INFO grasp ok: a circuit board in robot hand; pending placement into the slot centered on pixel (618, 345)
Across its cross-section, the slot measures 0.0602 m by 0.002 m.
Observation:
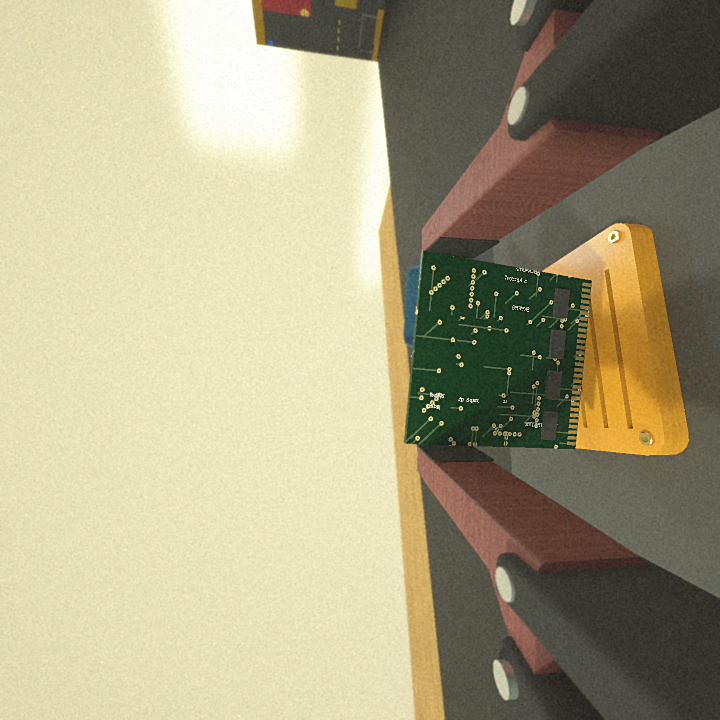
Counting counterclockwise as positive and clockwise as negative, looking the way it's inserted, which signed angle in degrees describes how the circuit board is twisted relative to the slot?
-11.7°
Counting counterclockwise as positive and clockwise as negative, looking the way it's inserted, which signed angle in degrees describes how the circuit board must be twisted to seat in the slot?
11.7°
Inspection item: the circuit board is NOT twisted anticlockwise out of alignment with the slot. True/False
True
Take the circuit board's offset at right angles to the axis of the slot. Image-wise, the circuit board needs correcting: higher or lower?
Higher
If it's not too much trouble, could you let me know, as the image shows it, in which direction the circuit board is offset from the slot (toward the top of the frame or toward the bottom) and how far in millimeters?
Toward the bottom of the frame, 7.2 mm
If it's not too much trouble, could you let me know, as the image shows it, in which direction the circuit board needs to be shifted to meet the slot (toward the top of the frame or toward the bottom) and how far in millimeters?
Toward the top of the frame, 7.2 mm
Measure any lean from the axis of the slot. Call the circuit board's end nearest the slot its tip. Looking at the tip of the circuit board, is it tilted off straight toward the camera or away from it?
Away
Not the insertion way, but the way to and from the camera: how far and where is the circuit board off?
3.1 mm too close to the camera
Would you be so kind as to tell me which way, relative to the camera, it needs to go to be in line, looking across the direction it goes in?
Away from the camera
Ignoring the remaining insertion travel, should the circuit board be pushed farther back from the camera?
Yes.
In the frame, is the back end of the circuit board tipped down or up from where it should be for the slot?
up
